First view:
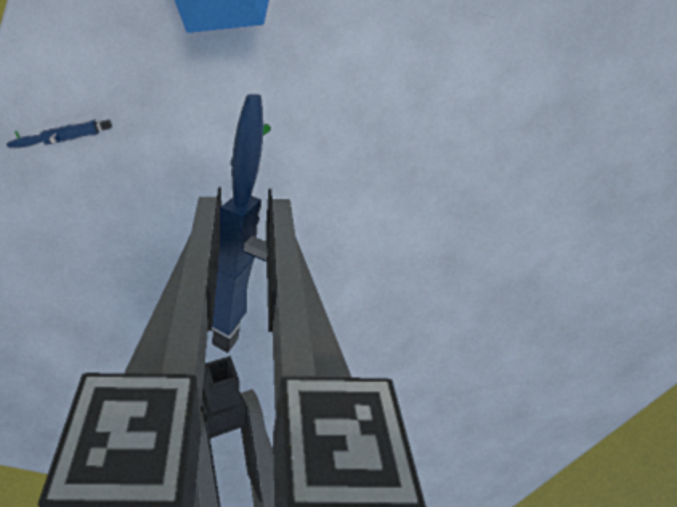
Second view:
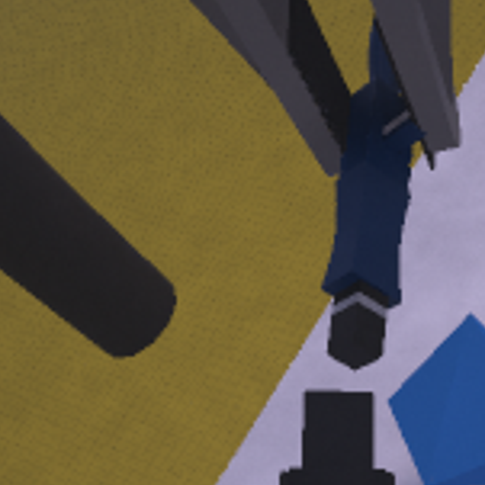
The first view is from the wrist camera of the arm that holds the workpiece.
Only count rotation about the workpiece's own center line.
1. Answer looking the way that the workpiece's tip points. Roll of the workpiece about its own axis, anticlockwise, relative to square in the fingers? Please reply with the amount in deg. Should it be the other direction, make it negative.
-29

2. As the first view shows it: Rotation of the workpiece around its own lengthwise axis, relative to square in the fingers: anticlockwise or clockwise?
clockwise

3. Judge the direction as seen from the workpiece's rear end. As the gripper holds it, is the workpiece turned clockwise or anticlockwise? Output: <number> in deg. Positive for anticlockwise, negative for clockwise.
-29
